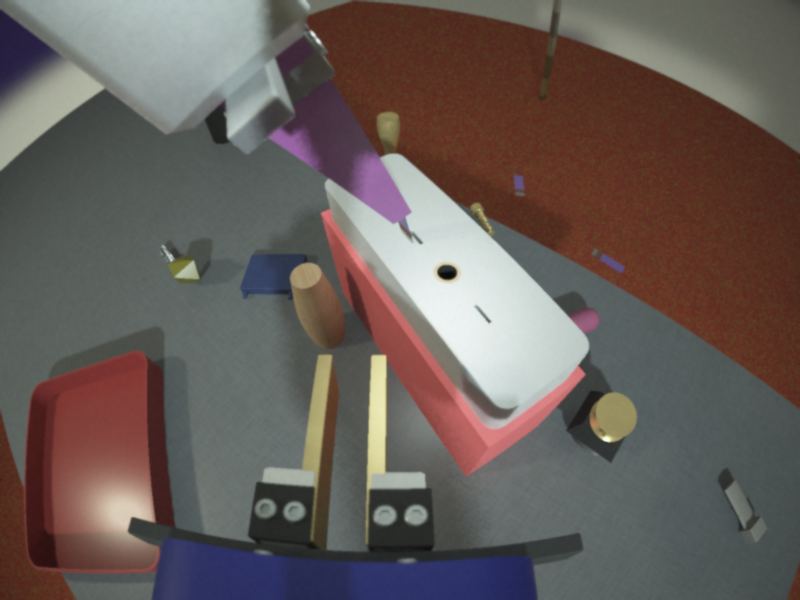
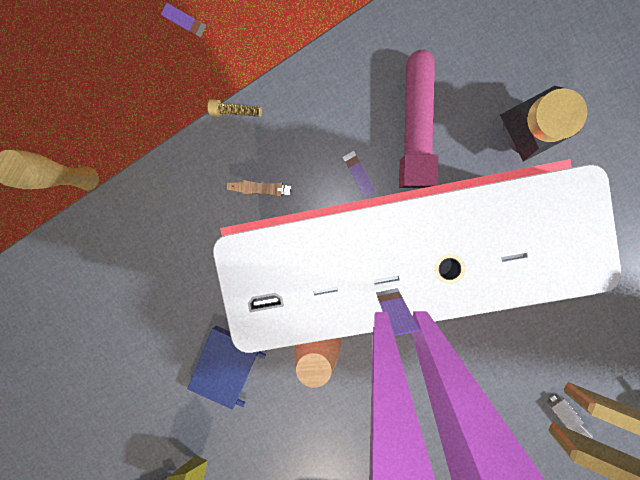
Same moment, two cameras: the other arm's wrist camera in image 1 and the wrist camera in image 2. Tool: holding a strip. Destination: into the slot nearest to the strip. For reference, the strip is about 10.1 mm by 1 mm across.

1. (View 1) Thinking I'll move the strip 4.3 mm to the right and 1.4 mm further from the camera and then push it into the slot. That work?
Not yet. Swing the strip's rear end 9° to the right and 6° further from the camera, pivoting on its tip. Then make that move, and slide it straight in.
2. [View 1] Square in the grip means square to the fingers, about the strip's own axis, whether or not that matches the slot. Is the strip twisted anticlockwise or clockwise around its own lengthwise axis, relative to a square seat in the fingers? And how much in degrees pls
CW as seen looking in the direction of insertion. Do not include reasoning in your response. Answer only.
12° anticlockwise
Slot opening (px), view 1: [415, 237]
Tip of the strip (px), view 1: [407, 237]
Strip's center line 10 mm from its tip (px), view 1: [403, 225]
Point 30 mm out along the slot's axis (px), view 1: [414, 193]
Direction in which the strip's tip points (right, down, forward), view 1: [0.21, 0.46, 0.87]
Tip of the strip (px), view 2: [386, 291]
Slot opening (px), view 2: [386, 280]
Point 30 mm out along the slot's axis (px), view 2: [397, 296]
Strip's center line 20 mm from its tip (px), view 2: [395, 311]
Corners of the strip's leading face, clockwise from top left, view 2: [375, 292], [397, 287], [398, 289], [375, 294]
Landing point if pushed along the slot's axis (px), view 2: [386, 290]
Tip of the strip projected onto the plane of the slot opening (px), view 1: [407, 239]
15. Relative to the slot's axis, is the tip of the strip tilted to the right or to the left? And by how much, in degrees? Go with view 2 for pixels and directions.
3° left
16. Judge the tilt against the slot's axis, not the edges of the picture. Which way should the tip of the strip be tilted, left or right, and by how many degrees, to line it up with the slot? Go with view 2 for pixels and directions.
Right, 3 degrees
